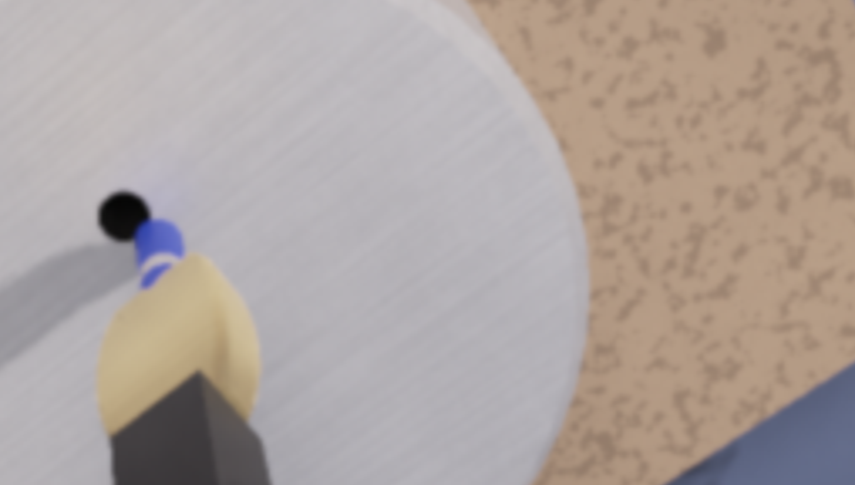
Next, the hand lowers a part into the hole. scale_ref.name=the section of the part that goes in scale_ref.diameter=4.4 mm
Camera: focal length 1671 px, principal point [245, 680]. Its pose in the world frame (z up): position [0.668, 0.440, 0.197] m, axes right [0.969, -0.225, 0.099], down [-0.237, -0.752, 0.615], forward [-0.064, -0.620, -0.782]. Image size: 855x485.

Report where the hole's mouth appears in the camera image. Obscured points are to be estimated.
[124, 216]

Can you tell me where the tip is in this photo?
[159, 241]

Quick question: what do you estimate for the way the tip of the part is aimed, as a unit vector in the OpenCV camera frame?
[-0.09, -0.57, 0.81]

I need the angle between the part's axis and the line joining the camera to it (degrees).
21 deg

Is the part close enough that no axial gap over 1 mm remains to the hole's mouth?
yes

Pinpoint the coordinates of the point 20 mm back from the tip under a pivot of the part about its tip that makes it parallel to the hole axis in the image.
[173, 342]

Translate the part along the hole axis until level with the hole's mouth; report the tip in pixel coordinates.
[158, 238]

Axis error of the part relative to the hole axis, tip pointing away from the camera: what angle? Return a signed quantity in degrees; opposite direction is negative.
+3

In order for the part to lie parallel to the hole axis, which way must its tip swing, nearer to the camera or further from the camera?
nearer

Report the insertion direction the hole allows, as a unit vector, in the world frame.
[0.00, 0.00, -1.00]

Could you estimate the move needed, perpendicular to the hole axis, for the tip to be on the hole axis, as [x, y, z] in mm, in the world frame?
[-2.5, 2.8, 0.0]

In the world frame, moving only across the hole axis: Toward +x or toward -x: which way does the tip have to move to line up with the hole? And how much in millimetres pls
-x, 2 mm

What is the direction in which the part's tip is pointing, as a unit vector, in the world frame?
[-0.01, -0.05, -1.00]

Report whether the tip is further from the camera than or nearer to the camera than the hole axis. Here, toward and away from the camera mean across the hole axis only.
further

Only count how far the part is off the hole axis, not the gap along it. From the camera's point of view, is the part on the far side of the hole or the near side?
The far side

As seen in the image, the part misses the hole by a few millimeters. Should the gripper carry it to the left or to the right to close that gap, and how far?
To the left, 3 mm

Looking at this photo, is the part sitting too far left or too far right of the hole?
It's sitting too far right.

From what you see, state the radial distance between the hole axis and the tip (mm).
4 mm
